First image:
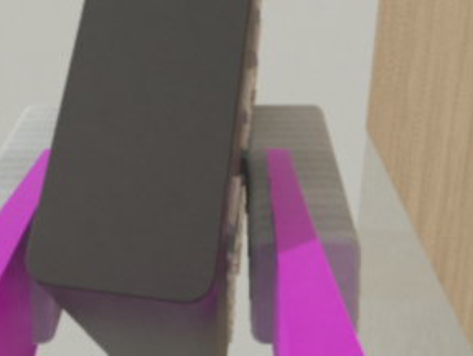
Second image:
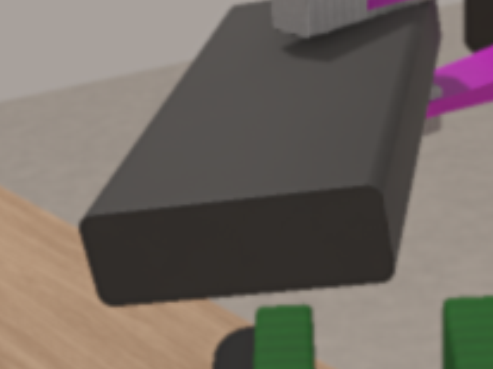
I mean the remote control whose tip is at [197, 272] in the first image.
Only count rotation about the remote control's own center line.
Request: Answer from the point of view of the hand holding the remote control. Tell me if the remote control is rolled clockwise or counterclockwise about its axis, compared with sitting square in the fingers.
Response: Clockwise

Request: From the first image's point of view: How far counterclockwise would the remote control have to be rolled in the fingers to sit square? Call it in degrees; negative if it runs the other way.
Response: 7
